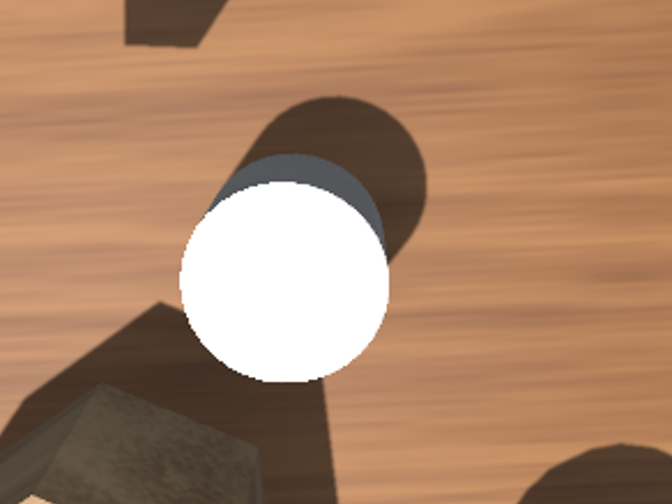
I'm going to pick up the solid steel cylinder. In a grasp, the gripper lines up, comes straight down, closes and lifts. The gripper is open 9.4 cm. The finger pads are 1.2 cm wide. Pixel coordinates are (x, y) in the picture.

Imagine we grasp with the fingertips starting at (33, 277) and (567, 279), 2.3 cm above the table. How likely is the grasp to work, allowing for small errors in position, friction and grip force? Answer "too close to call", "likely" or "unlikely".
too close to call
